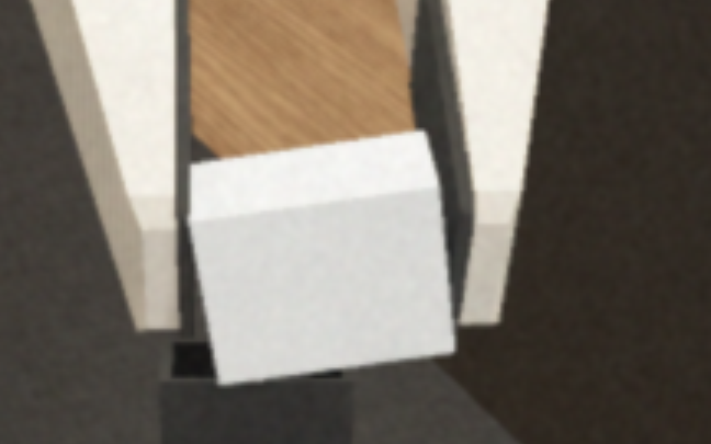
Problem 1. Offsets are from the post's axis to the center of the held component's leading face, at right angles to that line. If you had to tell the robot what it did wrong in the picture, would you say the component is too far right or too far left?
I'd say it's too far right.
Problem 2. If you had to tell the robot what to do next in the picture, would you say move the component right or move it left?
I'd say move it left.
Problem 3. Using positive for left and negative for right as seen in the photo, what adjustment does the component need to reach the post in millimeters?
+6.7 mm
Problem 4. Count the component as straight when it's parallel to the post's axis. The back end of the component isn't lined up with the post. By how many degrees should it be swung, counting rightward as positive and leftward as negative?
+8°
